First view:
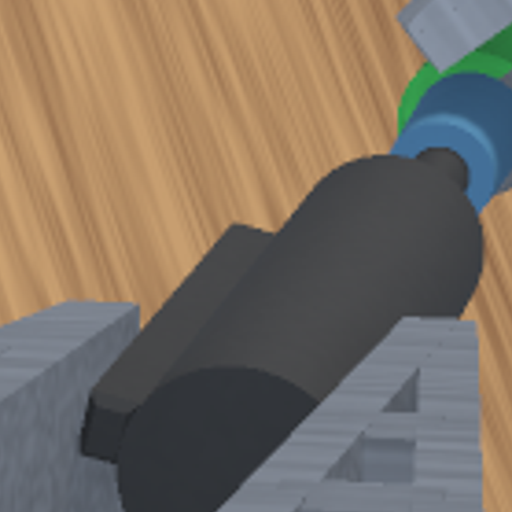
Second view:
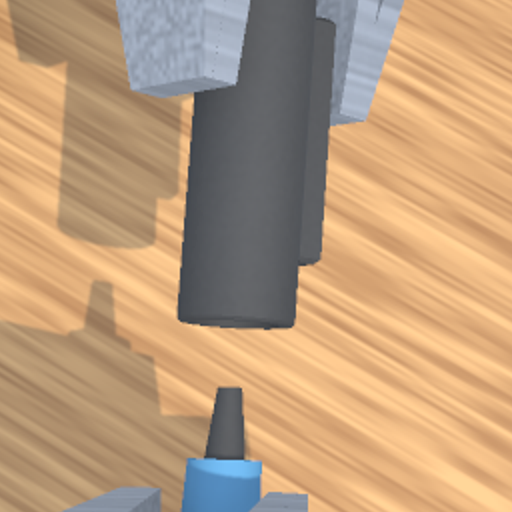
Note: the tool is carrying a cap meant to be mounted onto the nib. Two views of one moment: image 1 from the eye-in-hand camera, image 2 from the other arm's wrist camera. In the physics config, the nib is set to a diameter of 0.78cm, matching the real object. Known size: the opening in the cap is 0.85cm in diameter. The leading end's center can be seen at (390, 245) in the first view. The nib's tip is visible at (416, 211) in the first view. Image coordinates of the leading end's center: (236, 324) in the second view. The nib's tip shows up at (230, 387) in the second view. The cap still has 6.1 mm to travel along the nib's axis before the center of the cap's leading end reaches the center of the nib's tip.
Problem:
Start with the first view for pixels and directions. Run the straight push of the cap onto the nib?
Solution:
Yes. It's lined up and straight, so slide it straight on.
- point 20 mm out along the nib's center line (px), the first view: (337, 330)
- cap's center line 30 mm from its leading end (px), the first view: (252, 452)
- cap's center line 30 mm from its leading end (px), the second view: (257, 25)
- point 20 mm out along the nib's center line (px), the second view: (244, 183)
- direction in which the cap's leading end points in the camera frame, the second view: [-0.04, 0.99, -0.15]
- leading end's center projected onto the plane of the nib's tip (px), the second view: (231, 387)
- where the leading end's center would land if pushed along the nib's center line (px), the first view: (412, 211)
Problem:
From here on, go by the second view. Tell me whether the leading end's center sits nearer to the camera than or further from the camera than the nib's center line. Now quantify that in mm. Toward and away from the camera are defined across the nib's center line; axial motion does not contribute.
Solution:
further, 0.2 mm
